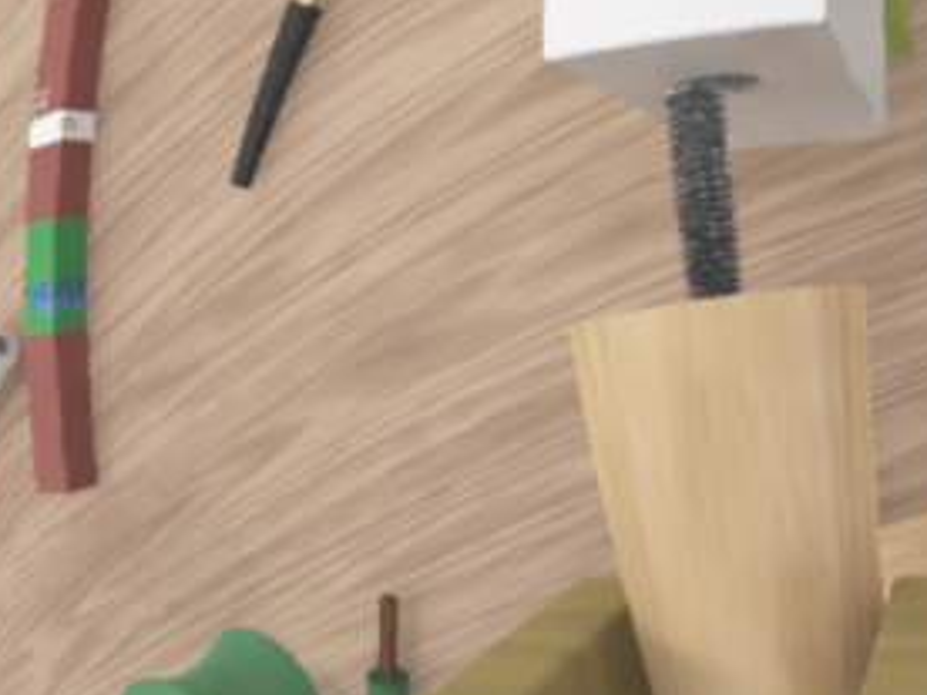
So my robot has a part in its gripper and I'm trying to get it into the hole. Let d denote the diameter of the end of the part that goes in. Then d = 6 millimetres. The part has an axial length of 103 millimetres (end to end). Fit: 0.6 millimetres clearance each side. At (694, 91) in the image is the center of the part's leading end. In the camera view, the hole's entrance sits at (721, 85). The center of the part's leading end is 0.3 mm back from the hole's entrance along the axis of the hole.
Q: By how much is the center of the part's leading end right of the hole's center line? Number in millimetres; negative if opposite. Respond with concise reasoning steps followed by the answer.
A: Leading end at (694, 91), hole at (721, 85)
Gap along the axis ≈ 0.3 mm
Pushed straight in, it lands at (694, 88)
Its miss has a component of 26.9 px left
Scale that way ≈ 10.71 px/mm
Offset = 26.9 / 10.71 = 2.5 mm
Answer: -2.5
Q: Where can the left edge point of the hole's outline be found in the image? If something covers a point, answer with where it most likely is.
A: (682, 87)
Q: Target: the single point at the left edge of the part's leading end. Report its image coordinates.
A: (663, 95)
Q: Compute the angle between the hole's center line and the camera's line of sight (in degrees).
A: 76 deg
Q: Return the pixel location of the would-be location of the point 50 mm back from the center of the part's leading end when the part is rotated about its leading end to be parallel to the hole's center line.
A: (725, 608)
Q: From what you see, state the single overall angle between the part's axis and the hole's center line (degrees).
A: 4 deg
